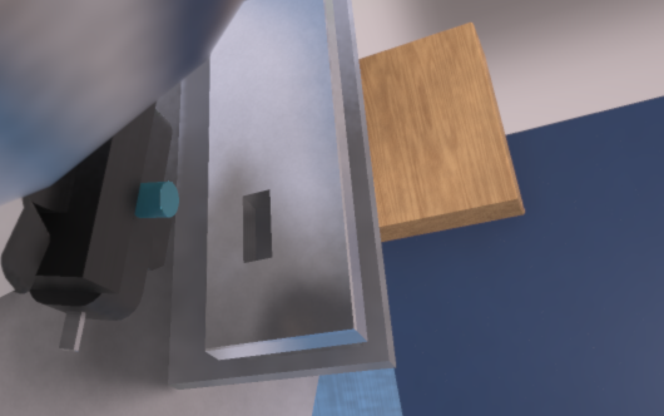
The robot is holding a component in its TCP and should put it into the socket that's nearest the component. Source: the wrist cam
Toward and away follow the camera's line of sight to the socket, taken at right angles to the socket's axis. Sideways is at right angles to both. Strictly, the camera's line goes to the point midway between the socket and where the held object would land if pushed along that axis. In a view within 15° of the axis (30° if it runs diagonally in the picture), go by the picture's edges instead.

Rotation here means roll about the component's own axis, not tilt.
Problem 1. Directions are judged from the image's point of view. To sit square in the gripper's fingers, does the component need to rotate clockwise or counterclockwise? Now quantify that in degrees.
11° clockwise
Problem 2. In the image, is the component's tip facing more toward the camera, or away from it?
away
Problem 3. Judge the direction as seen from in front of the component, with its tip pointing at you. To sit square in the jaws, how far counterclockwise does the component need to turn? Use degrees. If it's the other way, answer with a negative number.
11
